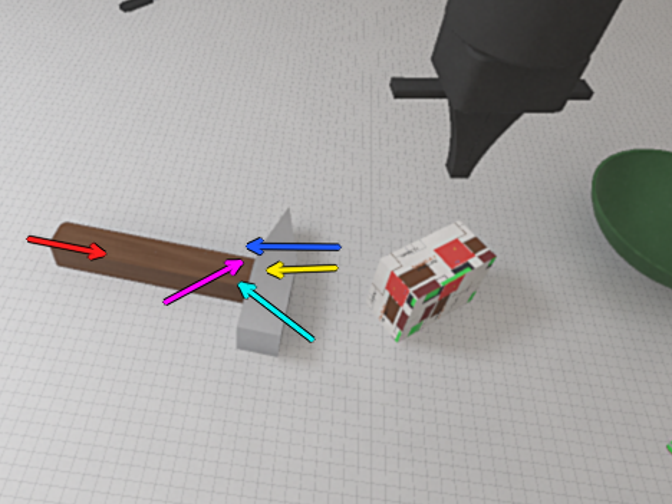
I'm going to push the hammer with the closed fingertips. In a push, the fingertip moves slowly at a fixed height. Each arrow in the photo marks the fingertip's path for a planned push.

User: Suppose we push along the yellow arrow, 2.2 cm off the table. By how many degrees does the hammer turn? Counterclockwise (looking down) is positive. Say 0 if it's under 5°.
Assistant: 18
